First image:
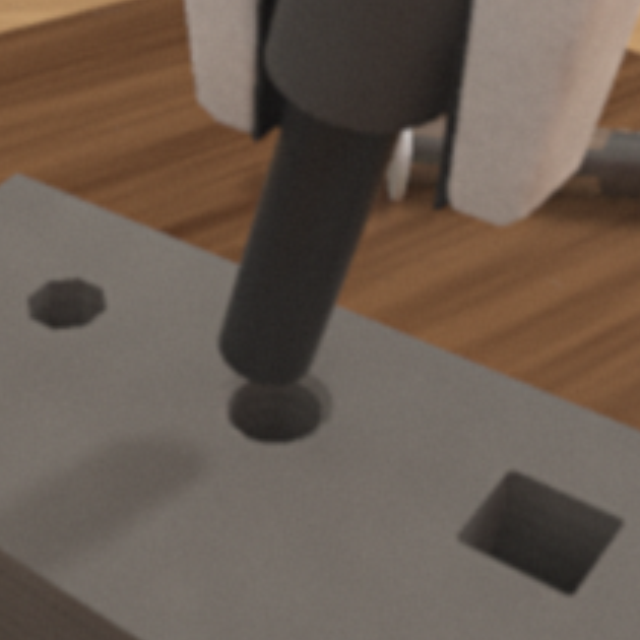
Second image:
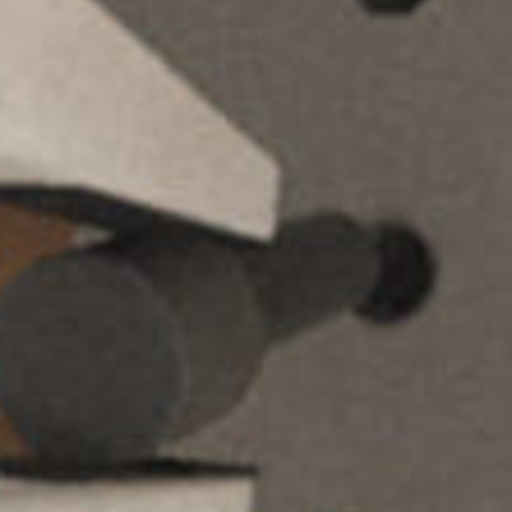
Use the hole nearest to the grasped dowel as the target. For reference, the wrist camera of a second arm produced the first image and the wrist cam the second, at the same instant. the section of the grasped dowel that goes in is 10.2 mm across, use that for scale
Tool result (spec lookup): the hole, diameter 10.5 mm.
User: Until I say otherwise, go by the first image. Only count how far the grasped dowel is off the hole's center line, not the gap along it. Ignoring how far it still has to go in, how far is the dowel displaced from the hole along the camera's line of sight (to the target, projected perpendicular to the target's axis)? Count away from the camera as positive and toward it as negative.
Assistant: -2 mm
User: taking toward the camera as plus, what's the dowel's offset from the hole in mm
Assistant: +2 mm
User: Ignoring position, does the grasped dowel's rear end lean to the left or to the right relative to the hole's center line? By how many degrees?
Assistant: Right, 11°
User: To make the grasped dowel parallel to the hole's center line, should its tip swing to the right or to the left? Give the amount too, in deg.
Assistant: Right, 11°
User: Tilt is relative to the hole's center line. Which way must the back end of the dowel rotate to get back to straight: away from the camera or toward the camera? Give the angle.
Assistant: Away from the camera, 7°
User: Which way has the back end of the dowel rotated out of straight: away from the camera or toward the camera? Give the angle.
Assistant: Toward the camera, 7°
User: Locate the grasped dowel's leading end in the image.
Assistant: (265, 347)
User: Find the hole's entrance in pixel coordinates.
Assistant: (274, 403)
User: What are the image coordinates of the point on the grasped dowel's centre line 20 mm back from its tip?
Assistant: (311, 213)
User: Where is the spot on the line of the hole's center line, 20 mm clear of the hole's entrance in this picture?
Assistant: (279, 262)
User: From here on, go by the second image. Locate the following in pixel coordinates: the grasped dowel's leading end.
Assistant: (326, 261)
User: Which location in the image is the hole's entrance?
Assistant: (379, 270)
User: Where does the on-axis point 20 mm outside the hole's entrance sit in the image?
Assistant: (310, 251)
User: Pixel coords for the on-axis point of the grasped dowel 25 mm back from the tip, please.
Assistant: (226, 303)
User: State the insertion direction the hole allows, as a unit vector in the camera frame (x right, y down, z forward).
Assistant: [0.46, 0.07, 0.88]
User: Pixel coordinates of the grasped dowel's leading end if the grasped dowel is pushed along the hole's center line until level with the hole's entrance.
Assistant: (359, 270)
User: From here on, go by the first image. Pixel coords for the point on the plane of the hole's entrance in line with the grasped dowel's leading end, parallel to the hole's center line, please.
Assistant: (264, 413)
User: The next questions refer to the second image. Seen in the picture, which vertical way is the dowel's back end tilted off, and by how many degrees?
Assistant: Down, 13°
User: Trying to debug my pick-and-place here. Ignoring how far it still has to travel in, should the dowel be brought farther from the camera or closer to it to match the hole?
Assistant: Closer
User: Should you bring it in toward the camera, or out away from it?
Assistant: In toward the camera
